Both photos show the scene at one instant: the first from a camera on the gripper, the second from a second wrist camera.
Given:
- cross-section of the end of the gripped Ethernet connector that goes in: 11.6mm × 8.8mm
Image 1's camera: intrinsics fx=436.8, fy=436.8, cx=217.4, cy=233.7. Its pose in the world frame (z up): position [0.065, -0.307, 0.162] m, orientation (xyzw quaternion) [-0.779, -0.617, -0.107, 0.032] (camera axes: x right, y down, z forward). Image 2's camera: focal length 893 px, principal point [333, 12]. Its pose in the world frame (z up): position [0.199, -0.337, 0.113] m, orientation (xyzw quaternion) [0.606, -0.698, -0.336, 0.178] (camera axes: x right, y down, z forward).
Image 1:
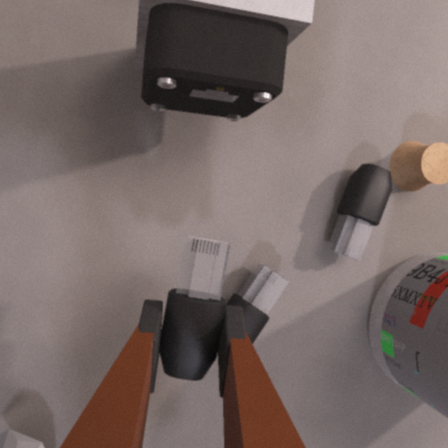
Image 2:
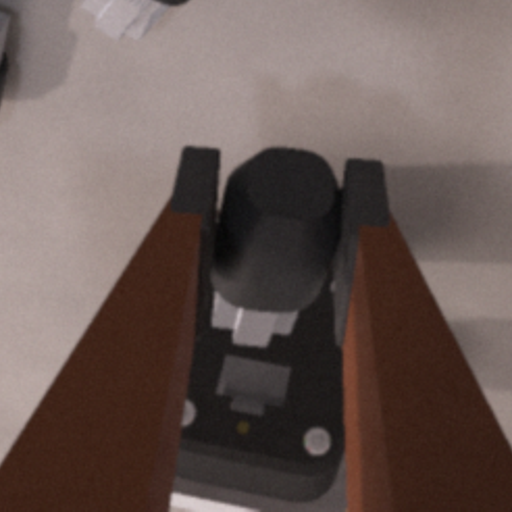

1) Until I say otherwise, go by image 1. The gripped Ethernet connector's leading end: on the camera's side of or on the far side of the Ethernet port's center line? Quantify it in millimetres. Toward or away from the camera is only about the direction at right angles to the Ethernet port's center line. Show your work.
Image 1: tip at [207, 239], Ethernet port at [213, 96]
Image 2: tip at [252, 310], Ethernet port at [253, 380]
Let g be the gap along the axis, d the offset away from image 1's camera, and s the offset to the right in image 1
s ≈ 1.8 mm
In image 1 it looks 36.1 mm out along the axis: 0.97 g + 0.24 d = 36.1
In image 2 it looks 9.8 mm out along the axis: 0.38 g + 0.92 d - 0.07 s = 9.8
Solving: g = 38.5 mm, d = -5.1 mm
Answer: Camera's side, 5.1 mm
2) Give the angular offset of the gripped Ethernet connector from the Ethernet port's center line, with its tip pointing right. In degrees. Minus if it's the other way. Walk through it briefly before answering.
Tip at [207, 239]
30 mm back along its center line: [187, 350]
If it were straight, that would be at [197, 350]
The difference has a component of 10.0 px left
At about 3.74 px/mm, that's 10.0 / 3.74 = 2.7 mm
Its back end leans asin(2.7 / 30) = 5° that way, so its tip points right
Answer: 5
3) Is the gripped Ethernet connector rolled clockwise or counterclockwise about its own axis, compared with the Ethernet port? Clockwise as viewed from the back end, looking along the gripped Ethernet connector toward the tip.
Counterclockwise
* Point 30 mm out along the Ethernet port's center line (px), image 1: [203, 206]
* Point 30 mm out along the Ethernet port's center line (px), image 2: [262, 303]
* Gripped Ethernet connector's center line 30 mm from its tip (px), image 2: [283, 207]
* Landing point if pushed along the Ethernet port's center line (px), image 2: [242, 409]
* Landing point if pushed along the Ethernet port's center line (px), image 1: [220, 91]
